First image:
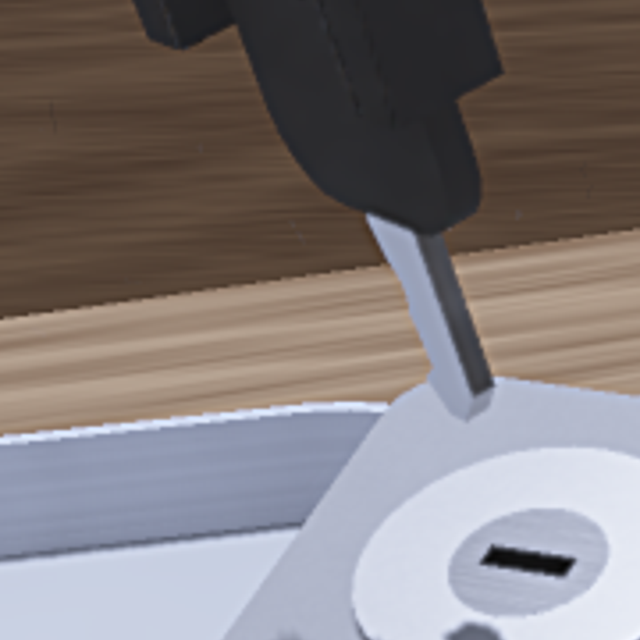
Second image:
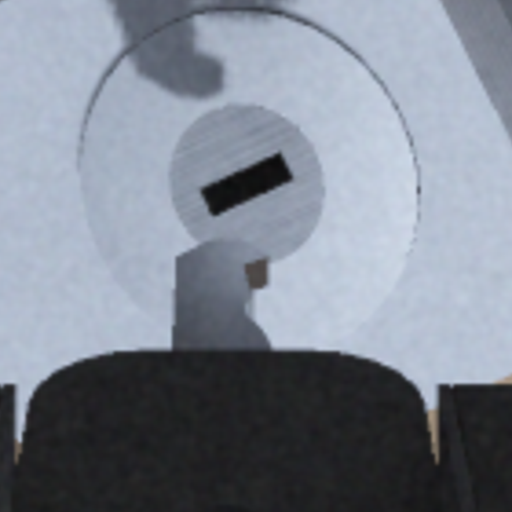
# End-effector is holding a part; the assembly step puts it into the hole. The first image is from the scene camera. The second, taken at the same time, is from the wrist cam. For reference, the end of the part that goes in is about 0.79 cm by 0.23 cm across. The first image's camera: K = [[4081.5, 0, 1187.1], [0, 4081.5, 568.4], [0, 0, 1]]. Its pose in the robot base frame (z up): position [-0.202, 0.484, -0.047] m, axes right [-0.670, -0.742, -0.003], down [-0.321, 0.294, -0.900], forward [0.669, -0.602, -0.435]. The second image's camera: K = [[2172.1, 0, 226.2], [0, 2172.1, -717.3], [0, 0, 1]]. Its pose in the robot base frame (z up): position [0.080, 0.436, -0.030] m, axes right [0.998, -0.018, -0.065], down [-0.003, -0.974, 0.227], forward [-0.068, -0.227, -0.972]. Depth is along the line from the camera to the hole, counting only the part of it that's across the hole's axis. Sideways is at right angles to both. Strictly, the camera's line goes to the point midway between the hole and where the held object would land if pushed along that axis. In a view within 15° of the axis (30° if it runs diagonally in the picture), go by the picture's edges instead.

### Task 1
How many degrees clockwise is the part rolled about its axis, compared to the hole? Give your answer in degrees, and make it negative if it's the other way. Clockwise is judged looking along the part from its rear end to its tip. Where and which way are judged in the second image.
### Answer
+28

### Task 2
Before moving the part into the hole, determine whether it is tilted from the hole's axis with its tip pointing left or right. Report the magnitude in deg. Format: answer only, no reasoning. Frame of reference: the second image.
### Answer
11 deg left

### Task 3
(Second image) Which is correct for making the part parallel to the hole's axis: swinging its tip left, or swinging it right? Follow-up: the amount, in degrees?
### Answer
11 deg right

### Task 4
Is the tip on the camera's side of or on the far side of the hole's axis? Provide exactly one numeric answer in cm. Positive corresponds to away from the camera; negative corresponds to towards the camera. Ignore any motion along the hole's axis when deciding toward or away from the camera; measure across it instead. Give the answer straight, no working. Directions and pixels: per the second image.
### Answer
-0.13
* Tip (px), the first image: (469, 411)
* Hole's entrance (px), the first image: (528, 561)
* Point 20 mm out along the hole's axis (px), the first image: (478, 380)
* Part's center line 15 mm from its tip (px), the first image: (412, 254)
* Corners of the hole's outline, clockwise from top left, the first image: (491, 544), (578, 558), (565, 578), (478, 565)
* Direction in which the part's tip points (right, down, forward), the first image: [0.22, 0.83, 0.51]
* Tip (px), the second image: (226, 253)
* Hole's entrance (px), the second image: (246, 184)
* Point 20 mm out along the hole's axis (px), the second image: (196, 280)
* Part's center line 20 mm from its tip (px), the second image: (226, 380)
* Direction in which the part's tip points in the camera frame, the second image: [0.00, 0.00, 1.00]
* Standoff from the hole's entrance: 1.62 cm
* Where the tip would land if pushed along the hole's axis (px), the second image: (264, 178)
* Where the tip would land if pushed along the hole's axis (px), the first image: (510, 557)

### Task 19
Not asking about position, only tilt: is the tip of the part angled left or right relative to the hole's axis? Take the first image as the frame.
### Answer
Right

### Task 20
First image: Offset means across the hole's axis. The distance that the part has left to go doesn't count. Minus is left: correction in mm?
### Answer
1.3 mm

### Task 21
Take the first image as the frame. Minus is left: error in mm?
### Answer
-1.3 mm
